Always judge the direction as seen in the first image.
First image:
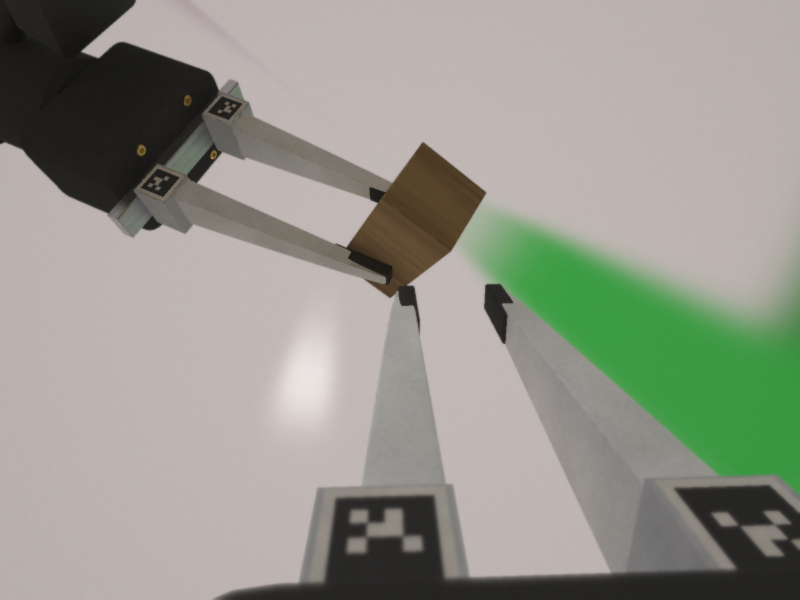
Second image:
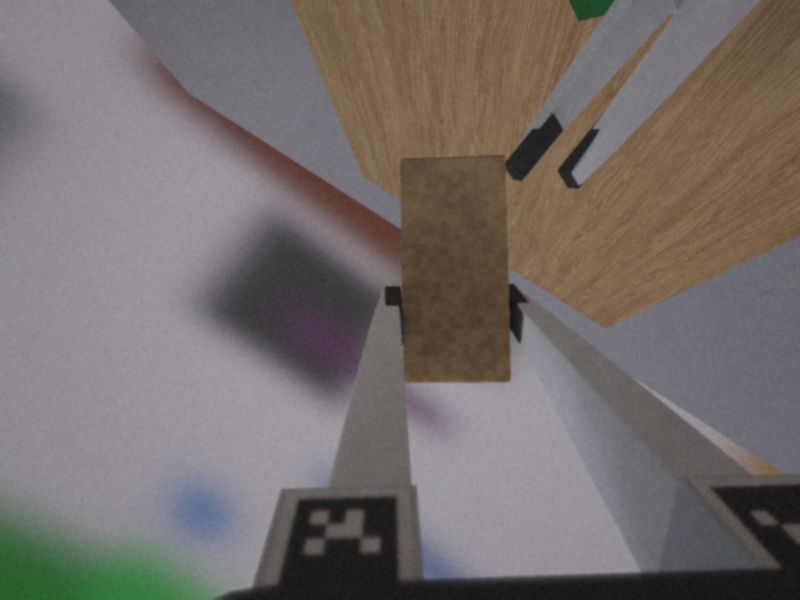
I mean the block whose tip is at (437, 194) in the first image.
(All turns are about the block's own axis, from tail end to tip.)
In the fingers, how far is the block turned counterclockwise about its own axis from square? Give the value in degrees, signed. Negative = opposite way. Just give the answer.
-5
